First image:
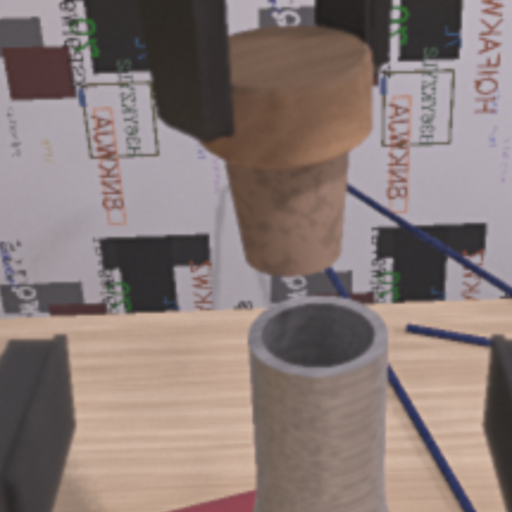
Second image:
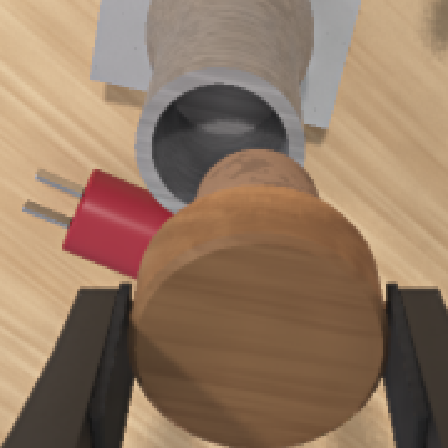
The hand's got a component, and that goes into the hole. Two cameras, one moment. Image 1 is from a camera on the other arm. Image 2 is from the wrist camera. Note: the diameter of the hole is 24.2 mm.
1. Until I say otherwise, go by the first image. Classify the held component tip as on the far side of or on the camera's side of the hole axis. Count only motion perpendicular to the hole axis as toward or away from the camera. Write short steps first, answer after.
The first image: leading end at [292, 251], hole at [318, 334]
The second image: leading end at [257, 205], hole at [220, 150]
Let g be the gap along the axis, d the offset away from the first image's camera, and s the offset to the right in the first image
s ≈ -4.8 mm
In the first image it looks 16.5 mm out along the axis: 0.82 g + 0.58 d + 0.01 s = 16.5
In the second image it looks 6.6 mm across the axis (right is positive): -0.62 d - 0.78 s = 6.6
Solving: g = 23.4 mm, d = -4.6 mm
=> camera's side
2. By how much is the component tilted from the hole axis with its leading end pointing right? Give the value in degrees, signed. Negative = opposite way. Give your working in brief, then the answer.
Leading end at [292, 251]
30 mm back along its center line: [283, 110]
If it were straight, that would be at [288, 112]
The difference has a component of 5.0 px left
At about 5.44 px/mm, that's 5.0 / 5.44 = 0.9 mm
Its back end leans asin(0.9 / 30) = 2° that way, so its leading end points right
=> 2
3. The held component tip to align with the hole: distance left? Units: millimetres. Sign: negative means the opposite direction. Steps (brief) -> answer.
Leading end at [292, 251], hole at [318, 334]
Gap along the axis ≈ 23.4 mm
Pushed straight in, it lands at [295, 347]
Its miss has a component of 22.5 px left
Scale that way ≈ 4.72 px/mm
Offset = 22.5 / 4.72 = 4.8 mm
=> -4.8
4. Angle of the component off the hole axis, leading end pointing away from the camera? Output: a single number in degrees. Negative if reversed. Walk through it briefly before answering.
If it were straight, the component would be seen about 59° from end-on
It's seen about 60° from end-on
Its back end leans 60 - 59 = 1° away from the camera, so its leading end points towards the camera
=> -1
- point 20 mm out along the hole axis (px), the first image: [316, 254]
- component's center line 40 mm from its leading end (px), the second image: [259, 349]
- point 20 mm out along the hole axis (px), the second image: [216, 196]
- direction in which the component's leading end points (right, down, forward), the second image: [-0.01, -0.52, 0.85]
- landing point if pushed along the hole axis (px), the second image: [257, 150]
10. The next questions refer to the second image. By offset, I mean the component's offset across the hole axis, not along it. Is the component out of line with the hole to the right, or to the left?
right
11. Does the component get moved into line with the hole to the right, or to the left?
left
